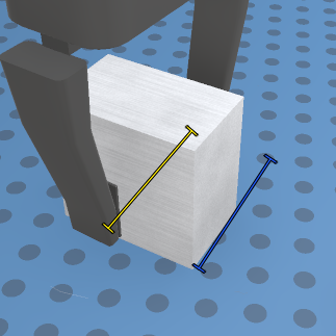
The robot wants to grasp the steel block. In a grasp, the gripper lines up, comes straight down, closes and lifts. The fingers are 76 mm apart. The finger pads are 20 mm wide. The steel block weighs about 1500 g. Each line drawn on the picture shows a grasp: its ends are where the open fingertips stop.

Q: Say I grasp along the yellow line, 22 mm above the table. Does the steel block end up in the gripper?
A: Yes
